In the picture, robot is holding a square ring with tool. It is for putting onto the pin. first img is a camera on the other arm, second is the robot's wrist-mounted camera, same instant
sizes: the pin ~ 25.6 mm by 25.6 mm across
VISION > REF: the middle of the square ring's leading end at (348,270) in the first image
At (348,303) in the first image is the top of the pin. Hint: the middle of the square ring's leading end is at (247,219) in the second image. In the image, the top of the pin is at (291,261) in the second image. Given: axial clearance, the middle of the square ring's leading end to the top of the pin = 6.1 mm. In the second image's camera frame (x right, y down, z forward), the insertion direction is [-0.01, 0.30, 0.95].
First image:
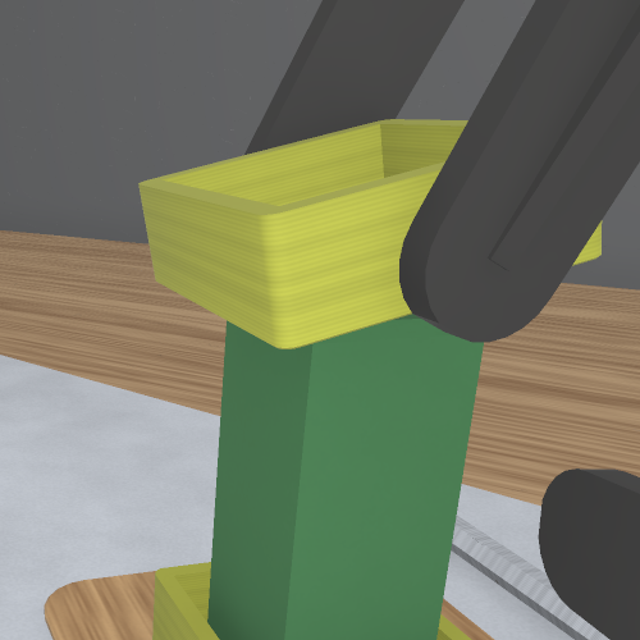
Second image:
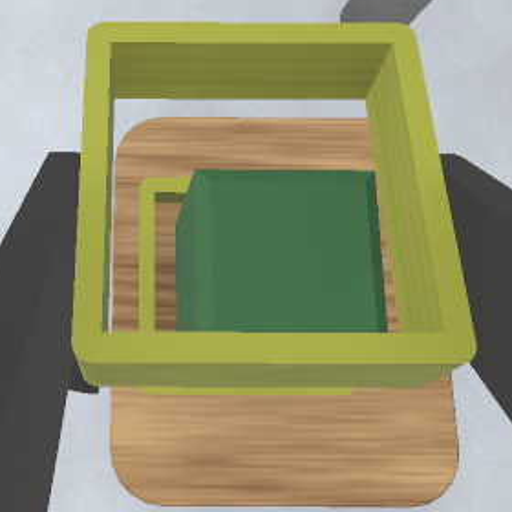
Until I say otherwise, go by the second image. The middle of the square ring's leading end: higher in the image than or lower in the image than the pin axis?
higher
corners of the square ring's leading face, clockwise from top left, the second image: (93,80), (383,81), (434,388), (80,387)
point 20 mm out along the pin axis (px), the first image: (364,159)
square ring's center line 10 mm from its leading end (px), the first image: (342,195)
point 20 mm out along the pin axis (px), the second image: (324,247)
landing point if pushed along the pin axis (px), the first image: (344,315)
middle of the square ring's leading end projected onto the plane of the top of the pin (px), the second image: (241,224)
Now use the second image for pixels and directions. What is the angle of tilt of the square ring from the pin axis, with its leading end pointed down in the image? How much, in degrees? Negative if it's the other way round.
12.7
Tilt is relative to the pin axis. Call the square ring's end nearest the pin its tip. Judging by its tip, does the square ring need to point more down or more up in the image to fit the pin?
up
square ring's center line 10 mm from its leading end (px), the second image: (256,189)
